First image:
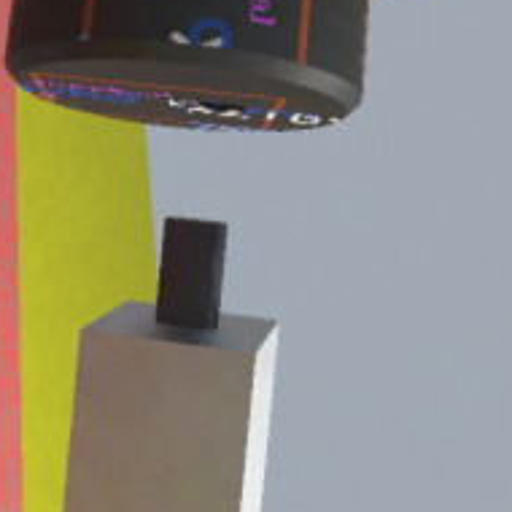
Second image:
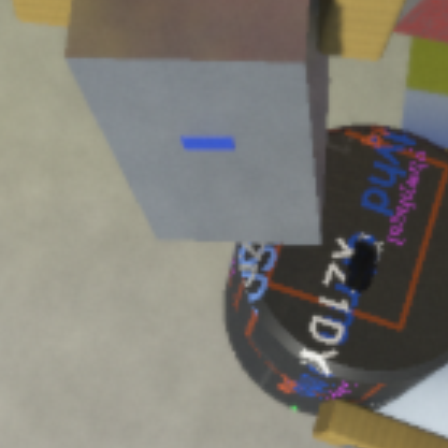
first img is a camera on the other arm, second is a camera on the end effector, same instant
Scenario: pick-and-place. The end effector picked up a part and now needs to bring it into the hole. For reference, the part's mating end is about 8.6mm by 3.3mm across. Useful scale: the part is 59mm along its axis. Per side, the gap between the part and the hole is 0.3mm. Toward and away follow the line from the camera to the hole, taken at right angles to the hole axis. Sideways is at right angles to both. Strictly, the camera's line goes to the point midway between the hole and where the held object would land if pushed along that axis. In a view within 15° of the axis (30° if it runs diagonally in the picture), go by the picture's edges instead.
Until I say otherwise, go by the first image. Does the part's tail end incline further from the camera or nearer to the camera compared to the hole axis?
further

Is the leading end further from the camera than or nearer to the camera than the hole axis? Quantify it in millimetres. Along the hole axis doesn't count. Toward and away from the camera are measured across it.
further, 18 mm

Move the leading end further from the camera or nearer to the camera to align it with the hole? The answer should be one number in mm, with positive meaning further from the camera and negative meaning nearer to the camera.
-18

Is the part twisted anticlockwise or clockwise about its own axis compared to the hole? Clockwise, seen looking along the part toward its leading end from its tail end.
anticlockwise
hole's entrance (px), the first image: [208, 105]
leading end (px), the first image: [196, 220]
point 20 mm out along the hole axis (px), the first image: [192, 280]
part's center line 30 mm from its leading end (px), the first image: [174, 443]
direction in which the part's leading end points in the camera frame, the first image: [0.10, -1.00, -0.02]
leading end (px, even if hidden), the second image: [254, 199]
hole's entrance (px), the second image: [363, 262]
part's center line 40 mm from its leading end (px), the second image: [220, 55]
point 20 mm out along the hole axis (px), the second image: [391, 222]
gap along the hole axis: 12 mm
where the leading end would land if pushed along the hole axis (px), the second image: [247, 225]
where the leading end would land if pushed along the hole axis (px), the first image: [204, 130]
